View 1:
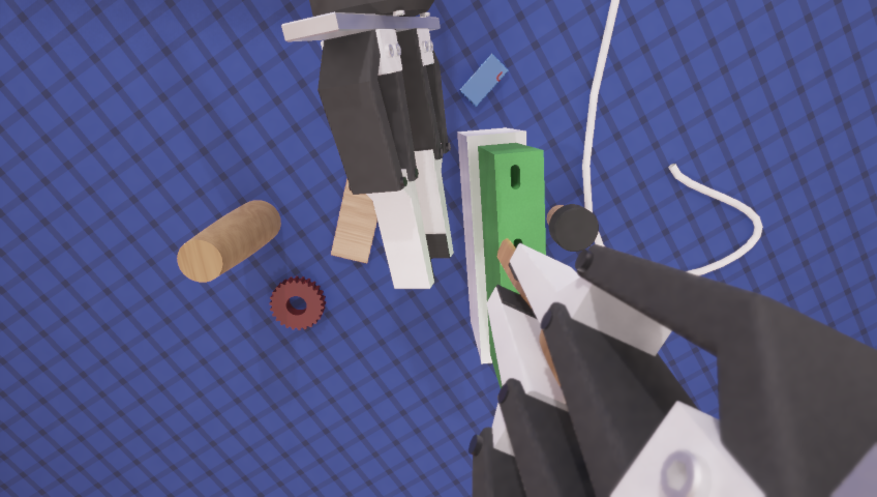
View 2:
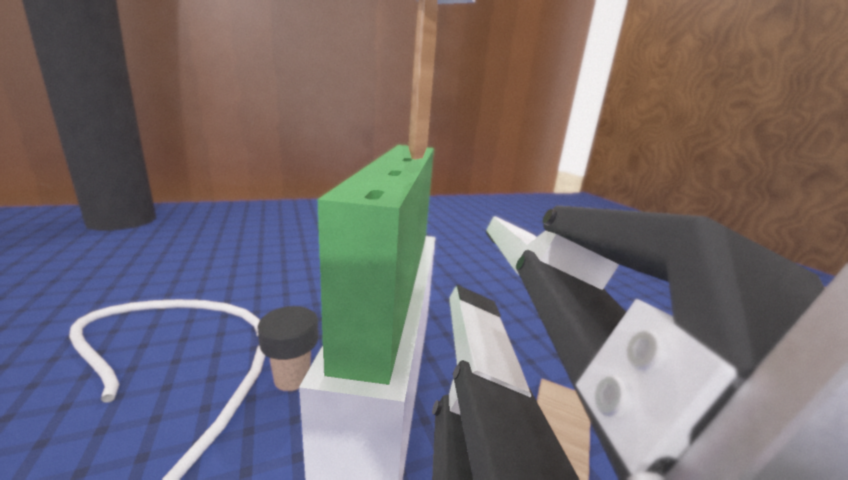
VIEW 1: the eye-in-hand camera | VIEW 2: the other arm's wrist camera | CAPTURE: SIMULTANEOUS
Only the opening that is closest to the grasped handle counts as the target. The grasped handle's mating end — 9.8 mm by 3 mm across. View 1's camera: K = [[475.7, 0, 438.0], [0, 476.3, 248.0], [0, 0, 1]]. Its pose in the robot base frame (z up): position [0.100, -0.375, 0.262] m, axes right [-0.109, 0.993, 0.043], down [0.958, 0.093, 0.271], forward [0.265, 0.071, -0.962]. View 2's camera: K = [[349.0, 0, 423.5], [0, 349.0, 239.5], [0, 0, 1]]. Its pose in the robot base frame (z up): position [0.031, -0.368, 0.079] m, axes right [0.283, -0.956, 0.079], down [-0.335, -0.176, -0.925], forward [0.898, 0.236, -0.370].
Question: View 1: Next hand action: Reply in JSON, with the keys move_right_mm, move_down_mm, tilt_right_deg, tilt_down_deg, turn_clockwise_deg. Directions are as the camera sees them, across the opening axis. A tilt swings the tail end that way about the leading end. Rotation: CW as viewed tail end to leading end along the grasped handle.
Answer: {"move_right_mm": 8.9, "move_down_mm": 3.6, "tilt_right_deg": 0, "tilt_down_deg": 0, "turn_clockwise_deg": -27}
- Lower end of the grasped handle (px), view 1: (502, 246)
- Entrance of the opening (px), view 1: (518, 249)
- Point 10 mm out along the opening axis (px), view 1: (522, 256)
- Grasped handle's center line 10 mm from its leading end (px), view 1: (506, 252)
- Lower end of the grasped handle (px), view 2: (417, 158)
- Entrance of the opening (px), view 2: (394, 173)
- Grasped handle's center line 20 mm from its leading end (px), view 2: (421, 98)
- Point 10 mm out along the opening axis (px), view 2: (396, 145)
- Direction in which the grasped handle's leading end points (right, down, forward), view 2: [-0.08, 0.93, 0.37]
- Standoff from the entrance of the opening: 6.9 mm
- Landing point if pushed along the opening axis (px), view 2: (415, 177)
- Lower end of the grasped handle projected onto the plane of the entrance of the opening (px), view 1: (499, 242)
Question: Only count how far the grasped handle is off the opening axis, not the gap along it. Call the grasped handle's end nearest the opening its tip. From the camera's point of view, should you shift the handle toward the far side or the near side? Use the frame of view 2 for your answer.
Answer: The far side
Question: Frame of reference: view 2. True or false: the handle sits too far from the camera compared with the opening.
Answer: False
